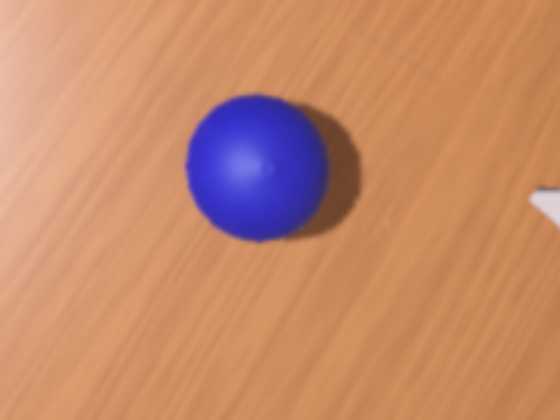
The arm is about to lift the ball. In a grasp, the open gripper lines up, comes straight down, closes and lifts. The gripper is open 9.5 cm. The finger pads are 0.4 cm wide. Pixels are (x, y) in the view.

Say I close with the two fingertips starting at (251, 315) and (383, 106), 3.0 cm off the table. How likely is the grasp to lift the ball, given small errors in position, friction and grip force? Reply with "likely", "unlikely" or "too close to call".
unlikely
